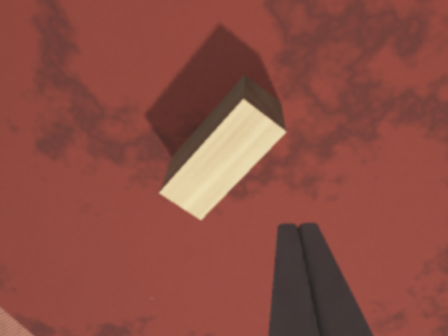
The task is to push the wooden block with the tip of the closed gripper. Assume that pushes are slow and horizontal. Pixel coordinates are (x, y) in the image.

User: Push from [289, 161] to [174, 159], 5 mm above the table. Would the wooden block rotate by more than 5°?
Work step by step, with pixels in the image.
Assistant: In the image, it goes mostly left.
The center of mass is at [223, 145]. Projected to the push's height, it's at [224, 136].
The push's line passes below the center of mass.
Pushing left, below the center of mass, turns it clockwise.
Answer: Yes
